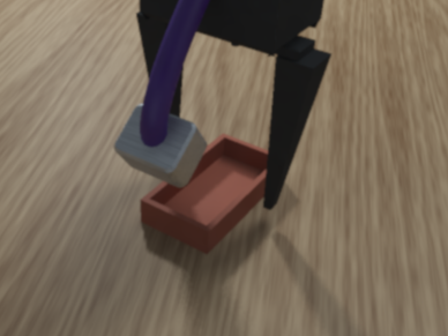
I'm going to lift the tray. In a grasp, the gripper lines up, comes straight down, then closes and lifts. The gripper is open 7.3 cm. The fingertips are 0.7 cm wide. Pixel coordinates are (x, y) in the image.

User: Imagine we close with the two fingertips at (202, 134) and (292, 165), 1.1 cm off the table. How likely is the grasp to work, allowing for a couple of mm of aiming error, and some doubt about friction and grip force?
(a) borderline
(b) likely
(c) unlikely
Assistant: a
